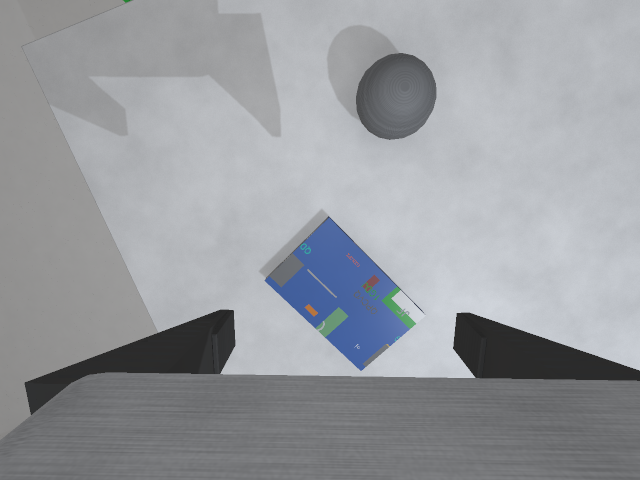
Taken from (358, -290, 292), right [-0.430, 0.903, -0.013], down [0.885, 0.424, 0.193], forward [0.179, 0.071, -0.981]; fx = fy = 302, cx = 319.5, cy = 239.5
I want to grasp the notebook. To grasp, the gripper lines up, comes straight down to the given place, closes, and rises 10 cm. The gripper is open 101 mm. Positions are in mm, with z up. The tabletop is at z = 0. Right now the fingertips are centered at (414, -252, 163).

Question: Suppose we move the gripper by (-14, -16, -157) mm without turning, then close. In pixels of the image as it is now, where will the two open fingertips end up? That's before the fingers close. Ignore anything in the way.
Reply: (272, 231) and (377, 232)

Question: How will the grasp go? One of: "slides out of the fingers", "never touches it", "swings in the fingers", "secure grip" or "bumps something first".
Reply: slides out of the fingers

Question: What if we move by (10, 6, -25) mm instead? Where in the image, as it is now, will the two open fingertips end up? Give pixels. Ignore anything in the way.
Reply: (251, 326) and (435, 328)

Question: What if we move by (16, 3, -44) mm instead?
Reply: (250, 316) and (414, 319)

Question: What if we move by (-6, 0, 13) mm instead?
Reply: (230, 331) and (474, 334)

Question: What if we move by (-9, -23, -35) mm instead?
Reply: (221, 268) and (399, 270)
